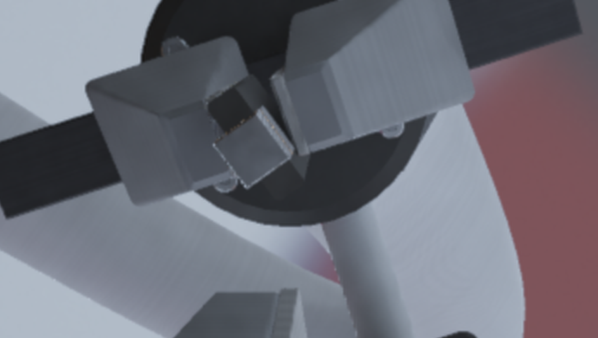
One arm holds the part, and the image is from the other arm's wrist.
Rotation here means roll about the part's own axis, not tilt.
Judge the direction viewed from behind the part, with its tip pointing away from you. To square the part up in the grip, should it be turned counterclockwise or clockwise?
Counterclockwise

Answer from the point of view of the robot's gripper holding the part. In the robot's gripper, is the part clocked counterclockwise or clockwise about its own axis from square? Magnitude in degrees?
17° clockwise

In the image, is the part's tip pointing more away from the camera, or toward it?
Toward
